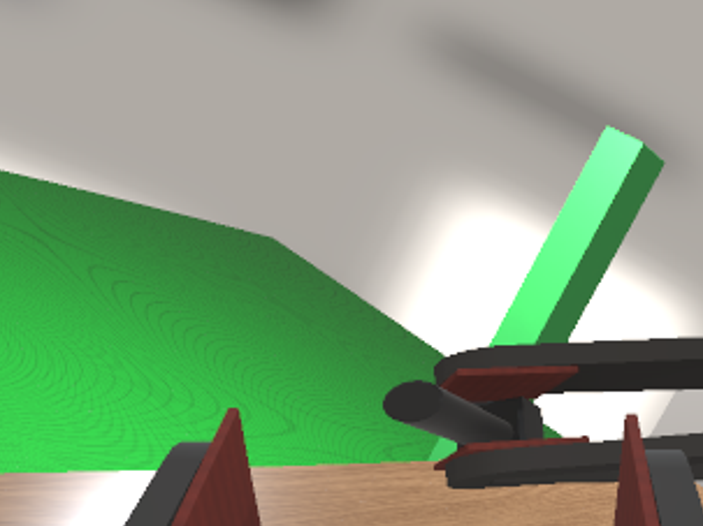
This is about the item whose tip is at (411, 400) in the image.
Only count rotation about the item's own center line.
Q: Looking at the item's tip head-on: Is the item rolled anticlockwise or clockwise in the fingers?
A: Clockwise
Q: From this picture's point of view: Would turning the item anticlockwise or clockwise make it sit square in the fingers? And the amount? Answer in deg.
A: Anticlockwise, 4 deg
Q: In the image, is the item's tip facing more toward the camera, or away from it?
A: Toward
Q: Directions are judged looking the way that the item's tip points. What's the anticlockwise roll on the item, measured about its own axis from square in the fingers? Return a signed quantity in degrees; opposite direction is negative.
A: 4
